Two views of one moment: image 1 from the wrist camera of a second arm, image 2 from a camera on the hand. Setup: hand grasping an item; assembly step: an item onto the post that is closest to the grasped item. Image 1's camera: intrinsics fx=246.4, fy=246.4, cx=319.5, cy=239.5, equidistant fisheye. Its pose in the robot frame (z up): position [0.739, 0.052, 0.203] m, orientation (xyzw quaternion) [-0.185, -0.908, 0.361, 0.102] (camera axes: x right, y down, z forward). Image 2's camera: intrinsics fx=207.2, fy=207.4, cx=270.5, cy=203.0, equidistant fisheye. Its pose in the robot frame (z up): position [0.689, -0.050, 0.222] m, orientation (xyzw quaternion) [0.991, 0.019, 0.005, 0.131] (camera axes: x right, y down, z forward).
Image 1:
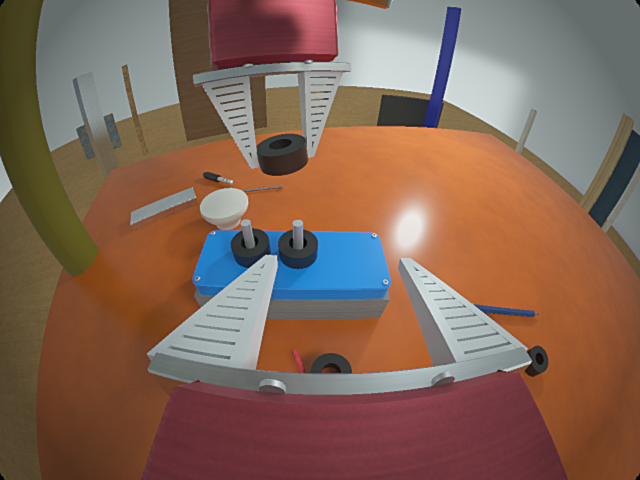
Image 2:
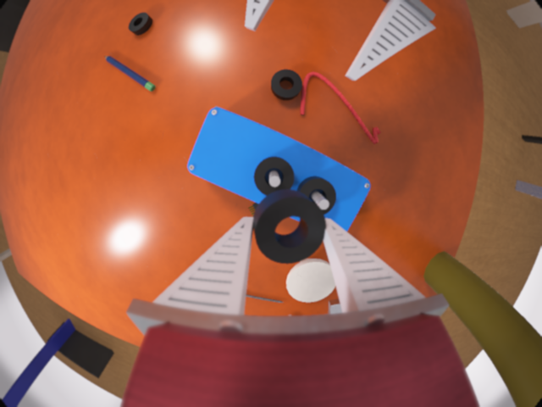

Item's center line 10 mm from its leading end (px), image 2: (289, 229)
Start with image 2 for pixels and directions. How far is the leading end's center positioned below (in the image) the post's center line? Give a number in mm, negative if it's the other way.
12.4
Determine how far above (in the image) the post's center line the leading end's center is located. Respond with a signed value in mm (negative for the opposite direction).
-12.4
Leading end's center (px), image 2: (285, 220)
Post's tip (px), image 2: (274, 181)
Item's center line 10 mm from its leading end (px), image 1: (281, 149)
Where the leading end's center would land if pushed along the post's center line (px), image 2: (280, 199)
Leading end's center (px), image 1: (284, 162)
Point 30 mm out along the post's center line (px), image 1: (297, 188)
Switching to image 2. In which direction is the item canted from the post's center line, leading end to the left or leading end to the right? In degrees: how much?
Left, 8°
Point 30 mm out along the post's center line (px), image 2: (276, 190)
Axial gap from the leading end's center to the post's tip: 43.8 mm
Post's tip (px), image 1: (297, 223)
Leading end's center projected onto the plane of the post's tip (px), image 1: (286, 214)
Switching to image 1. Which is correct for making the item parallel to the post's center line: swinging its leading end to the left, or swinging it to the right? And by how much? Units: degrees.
Left, 8°
